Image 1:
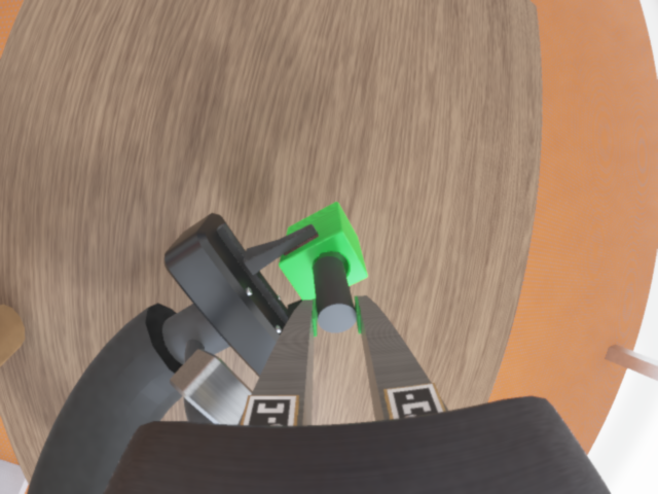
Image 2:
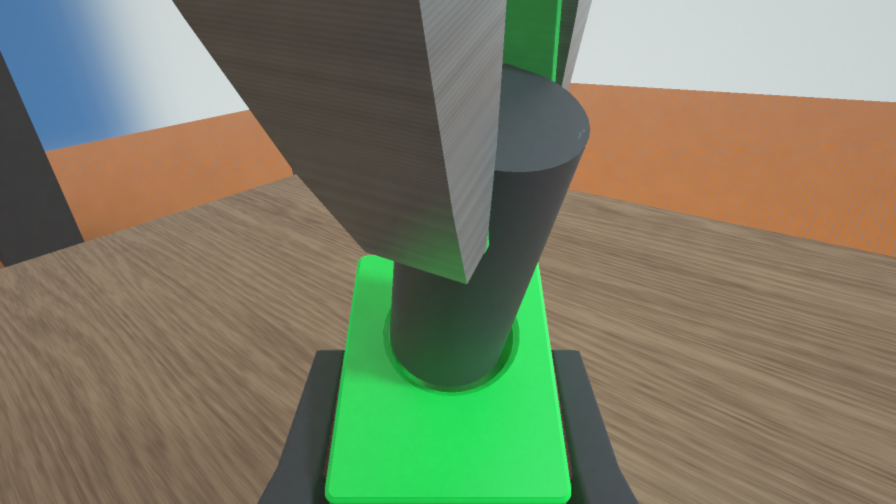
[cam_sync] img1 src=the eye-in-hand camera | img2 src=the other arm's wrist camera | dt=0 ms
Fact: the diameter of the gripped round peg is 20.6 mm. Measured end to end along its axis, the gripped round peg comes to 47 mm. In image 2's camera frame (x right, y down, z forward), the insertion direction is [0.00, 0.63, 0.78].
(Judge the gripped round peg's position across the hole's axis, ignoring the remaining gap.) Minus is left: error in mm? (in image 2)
-1 mm
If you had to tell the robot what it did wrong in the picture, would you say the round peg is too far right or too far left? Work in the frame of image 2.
I'd say it's too far left.
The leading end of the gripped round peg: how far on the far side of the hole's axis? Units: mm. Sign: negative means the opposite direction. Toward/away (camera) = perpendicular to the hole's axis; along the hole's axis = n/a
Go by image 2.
-2
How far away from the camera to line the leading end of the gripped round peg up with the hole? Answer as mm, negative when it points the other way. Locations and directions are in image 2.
+2
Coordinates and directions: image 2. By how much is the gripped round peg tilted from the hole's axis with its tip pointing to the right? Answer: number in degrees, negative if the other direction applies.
-7
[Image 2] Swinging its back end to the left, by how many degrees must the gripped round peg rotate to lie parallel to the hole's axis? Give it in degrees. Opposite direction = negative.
+7
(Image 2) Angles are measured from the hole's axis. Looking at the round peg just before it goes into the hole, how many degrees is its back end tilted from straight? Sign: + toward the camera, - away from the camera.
-2°
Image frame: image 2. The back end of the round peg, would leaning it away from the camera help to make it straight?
No
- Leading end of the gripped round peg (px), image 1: [328, 269]
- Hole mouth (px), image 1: [331, 268]
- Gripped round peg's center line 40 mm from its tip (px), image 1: [335, 310]
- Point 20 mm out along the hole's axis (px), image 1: [332, 284]
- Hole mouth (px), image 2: [451, 330]
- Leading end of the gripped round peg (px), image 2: [446, 333]
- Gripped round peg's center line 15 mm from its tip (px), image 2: [457, 284]
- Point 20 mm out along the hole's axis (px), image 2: [452, 265]
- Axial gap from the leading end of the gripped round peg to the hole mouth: 2 mm
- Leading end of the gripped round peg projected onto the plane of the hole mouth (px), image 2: [446, 338]
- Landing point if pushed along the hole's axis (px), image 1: [328, 268]
